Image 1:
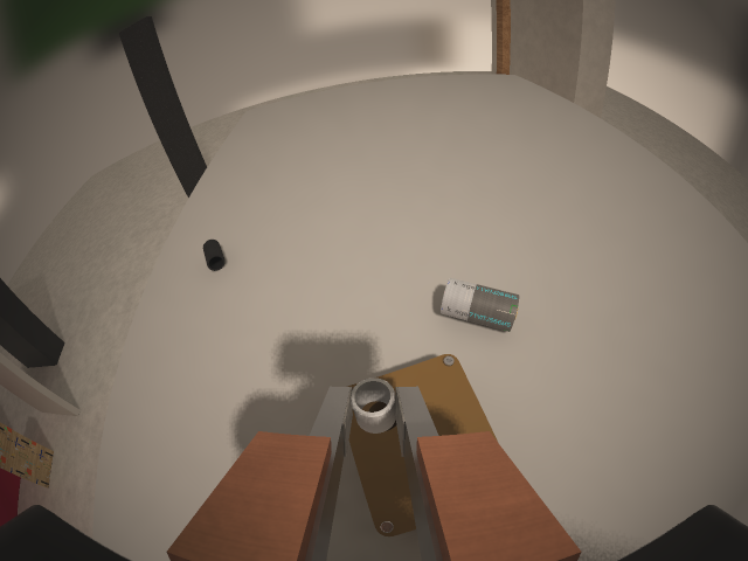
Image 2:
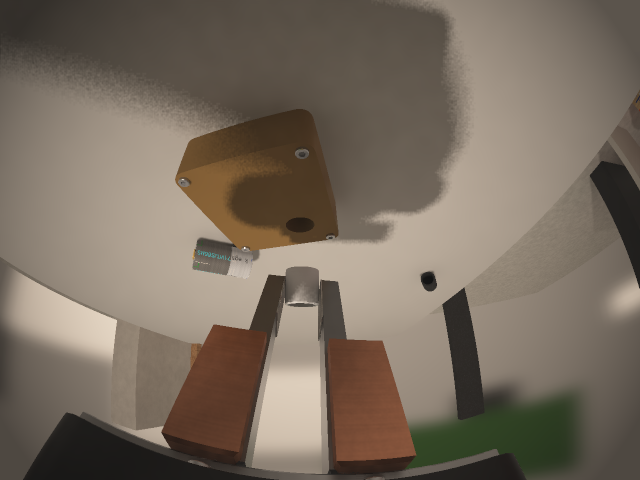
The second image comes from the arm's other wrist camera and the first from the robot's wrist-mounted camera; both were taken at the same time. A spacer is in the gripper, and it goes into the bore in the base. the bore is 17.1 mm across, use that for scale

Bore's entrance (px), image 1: [383, 415]
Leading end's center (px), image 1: [376, 415]
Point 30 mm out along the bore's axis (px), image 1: [377, 396]
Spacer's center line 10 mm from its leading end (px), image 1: [374, 404]
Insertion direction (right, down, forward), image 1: [0.12, 0.66, 0.74]
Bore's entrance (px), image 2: [300, 225]
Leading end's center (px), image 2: [302, 270]
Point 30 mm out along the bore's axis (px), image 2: [301, 272]
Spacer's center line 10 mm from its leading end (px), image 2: [302, 290]
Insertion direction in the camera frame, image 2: [-0.06, -0.88, 0.48]
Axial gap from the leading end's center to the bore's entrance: 33 mm
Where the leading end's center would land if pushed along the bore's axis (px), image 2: [300, 216]
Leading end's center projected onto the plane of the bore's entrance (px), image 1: [383, 433]

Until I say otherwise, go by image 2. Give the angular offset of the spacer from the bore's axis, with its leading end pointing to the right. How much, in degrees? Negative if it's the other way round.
+3

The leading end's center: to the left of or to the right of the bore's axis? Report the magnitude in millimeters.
1 mm right

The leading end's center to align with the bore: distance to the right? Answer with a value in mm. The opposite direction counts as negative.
-1

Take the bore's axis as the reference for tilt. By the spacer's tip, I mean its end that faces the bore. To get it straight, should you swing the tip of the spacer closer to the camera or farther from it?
farther

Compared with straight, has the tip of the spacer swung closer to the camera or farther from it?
closer

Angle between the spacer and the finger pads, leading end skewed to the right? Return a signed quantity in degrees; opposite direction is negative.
-5

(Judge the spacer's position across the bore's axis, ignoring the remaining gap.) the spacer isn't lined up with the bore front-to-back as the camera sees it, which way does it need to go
back, away from the camera

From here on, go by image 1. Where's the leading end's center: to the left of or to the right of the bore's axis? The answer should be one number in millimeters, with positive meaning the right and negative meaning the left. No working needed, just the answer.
-3
